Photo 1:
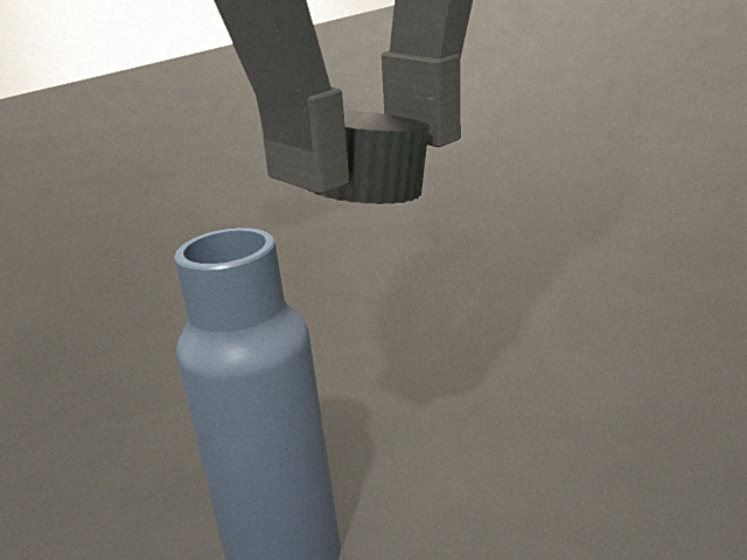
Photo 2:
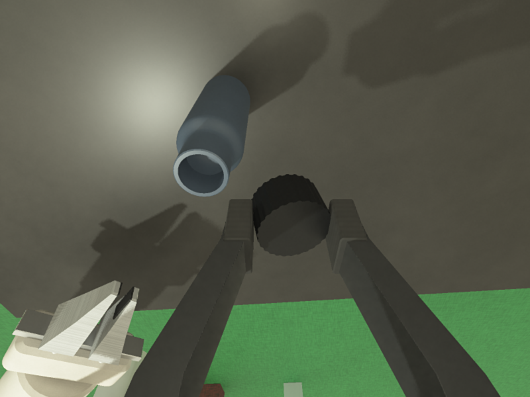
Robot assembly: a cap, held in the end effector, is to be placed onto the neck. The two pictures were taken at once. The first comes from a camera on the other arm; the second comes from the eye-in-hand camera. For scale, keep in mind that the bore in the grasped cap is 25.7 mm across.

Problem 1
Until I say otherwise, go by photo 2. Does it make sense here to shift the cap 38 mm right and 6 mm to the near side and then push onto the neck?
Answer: No. That move goes the wrong way. Swing the cap's tail end 11.7° left, pivoting on its leading end. Shift the cap 38 mm left and 6 mm to the near side. Then push it straight on.
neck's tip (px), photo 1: (224, 246)
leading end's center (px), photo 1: (362, 188)
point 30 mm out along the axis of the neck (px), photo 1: (201, 127)
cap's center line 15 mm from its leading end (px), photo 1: (366, 131)
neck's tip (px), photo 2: (201, 174)
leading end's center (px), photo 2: (284, 202)
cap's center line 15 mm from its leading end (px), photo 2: (293, 225)
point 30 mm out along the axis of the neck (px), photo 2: (186, 218)
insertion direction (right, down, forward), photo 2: [0.00, -0.61, 0.80]
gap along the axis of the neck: 6 mm
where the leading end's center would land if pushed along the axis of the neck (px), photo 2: (283, 195)
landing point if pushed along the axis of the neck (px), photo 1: (364, 208)
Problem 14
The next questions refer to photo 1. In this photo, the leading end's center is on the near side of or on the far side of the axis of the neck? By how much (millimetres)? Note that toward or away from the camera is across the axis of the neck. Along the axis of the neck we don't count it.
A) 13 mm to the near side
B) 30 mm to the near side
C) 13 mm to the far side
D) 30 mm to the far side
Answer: C
